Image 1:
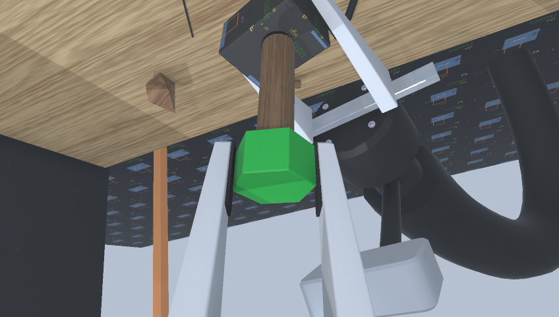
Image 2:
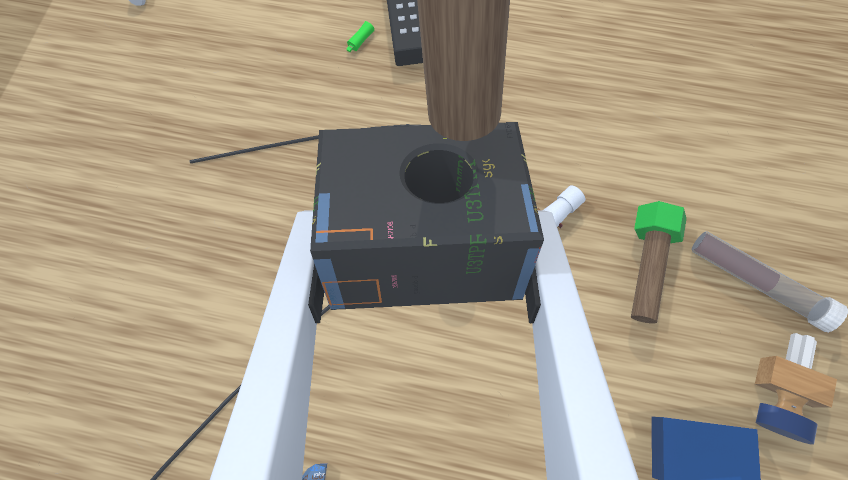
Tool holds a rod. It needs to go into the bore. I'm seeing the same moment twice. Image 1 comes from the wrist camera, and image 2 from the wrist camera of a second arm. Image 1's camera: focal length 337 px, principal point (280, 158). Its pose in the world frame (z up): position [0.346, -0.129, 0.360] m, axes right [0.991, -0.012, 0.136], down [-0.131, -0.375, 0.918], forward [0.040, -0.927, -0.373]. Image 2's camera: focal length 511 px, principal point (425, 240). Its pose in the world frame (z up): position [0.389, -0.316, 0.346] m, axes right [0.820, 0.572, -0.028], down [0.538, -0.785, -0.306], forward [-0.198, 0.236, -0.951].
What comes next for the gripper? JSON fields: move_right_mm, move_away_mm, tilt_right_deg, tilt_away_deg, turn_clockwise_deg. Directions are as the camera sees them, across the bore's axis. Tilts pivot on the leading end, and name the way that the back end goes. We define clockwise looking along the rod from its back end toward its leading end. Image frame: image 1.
{"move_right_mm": -0.3, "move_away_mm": 8.4, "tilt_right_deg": 1, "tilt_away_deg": -5, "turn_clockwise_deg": 0}
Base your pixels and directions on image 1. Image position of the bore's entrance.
(277, 45)
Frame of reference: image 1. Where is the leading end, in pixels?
(278, 46)
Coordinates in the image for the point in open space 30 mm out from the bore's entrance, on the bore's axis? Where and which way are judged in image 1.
(277, 84)
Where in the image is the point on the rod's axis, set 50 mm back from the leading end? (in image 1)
(275, 130)
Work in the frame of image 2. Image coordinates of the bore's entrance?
(439, 172)
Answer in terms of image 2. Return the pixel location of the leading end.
(464, 112)
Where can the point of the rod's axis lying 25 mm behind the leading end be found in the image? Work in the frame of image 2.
(463, 11)
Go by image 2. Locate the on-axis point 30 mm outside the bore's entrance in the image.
(443, 63)
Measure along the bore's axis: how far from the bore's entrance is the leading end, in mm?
12.2 mm
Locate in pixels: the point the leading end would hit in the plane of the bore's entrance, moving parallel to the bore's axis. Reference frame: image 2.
(461, 151)
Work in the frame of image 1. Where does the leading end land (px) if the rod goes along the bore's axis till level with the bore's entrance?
(278, 32)
